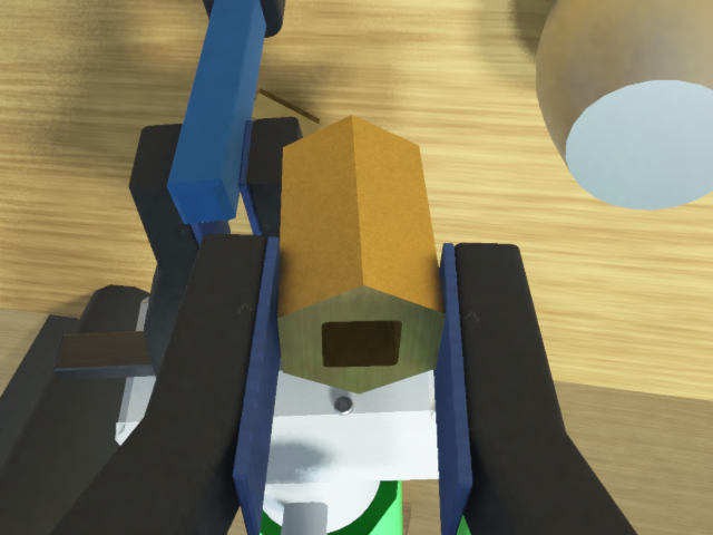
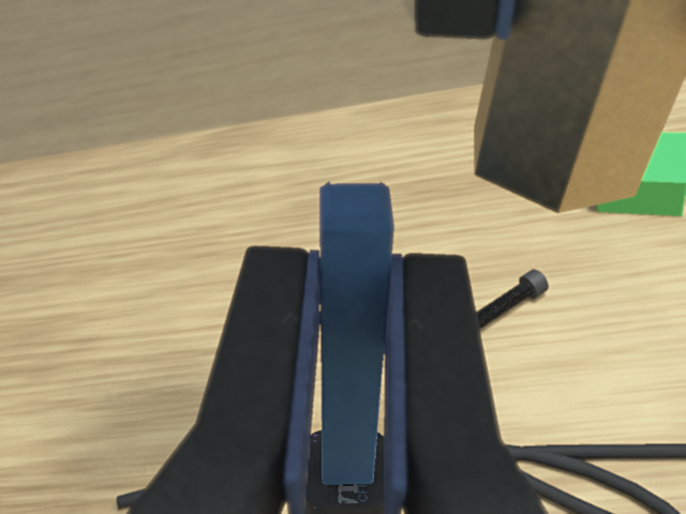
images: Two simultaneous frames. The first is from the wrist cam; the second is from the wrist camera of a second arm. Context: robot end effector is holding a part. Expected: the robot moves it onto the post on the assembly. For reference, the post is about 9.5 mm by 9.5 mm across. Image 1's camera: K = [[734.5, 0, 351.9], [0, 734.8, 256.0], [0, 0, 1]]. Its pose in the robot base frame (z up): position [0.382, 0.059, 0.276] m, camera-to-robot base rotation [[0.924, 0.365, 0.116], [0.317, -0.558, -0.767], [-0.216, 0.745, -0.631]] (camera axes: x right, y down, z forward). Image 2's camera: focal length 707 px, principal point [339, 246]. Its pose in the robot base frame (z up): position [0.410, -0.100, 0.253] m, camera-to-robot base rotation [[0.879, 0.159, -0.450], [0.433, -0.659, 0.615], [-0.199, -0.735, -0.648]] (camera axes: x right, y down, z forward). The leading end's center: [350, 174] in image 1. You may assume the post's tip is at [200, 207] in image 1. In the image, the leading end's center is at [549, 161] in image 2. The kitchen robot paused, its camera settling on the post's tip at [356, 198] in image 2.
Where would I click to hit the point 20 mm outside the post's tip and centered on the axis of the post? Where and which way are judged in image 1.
[181, 302]

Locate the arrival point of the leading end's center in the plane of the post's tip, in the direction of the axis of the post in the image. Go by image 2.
[546, 173]

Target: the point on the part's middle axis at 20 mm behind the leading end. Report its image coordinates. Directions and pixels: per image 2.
[594, 18]

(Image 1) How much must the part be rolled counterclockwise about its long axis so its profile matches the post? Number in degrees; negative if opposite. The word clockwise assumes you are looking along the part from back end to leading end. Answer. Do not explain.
9

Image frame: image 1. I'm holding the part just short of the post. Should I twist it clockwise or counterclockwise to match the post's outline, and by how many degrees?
Counterclockwise, 9 degrees.

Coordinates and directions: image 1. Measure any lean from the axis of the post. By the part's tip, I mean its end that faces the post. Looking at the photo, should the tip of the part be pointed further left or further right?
It should be pointed further right.

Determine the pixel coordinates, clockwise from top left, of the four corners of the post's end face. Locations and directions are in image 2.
[325, 180], [384, 180], [388, 217], [326, 217]

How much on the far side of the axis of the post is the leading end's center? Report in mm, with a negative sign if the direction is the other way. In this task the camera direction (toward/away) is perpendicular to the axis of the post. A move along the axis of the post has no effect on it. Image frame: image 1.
-13.2

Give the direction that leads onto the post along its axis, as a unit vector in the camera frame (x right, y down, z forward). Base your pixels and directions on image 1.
[0.01, -0.75, 0.66]

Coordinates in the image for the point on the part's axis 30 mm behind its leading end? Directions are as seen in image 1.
[360, 330]

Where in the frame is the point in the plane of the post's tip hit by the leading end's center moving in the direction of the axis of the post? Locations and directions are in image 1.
[350, 166]

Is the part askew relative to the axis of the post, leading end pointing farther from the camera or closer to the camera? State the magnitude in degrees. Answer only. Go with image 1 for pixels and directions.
Farther, 1 degree

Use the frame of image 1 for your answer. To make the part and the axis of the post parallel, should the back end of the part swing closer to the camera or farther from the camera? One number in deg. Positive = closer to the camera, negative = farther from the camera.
-1

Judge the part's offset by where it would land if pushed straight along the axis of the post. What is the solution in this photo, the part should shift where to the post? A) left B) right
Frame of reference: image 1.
A

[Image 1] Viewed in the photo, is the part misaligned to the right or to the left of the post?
Right
